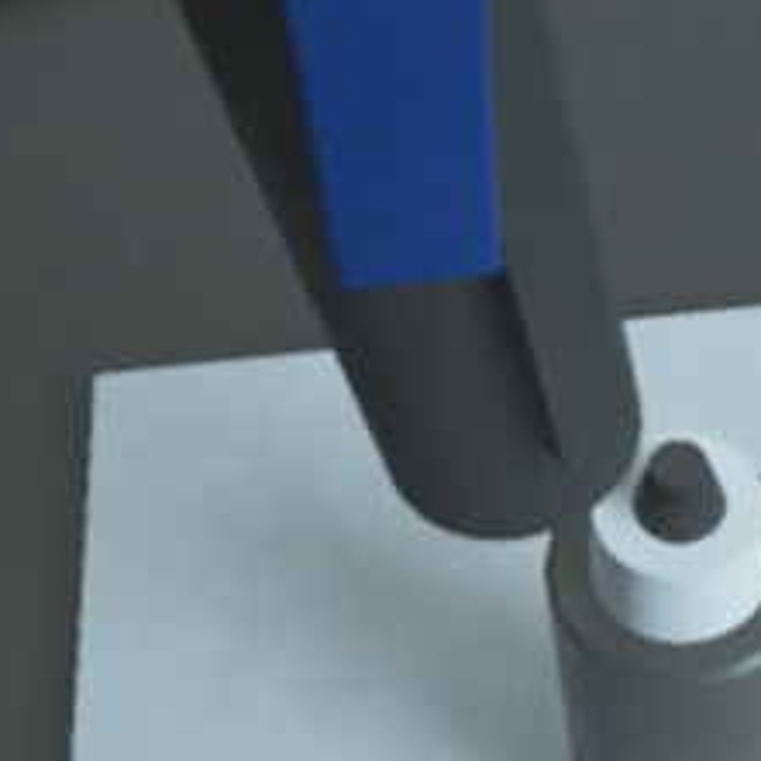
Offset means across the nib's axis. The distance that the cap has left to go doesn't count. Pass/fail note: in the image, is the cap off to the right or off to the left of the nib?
Off to the left
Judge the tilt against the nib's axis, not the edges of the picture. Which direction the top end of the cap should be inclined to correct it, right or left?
It should be inclined to the right.
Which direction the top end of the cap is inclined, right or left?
It is inclined to the left.
